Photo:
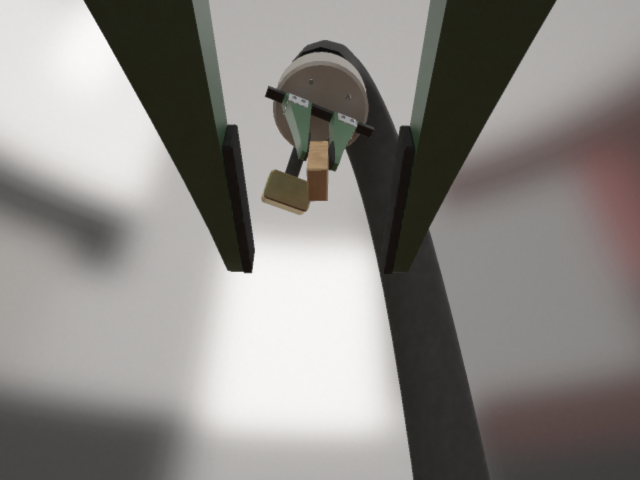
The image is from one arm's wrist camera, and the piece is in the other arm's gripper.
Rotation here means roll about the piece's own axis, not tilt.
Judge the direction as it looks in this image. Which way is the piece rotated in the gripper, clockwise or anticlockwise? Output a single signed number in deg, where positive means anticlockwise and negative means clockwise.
23.0
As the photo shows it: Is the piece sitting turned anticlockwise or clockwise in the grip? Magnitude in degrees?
Anticlockwise, 23.0°
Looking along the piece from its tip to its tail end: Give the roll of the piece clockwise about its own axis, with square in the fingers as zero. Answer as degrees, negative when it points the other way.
-23.0
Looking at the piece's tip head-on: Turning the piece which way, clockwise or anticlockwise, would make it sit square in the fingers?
Clockwise
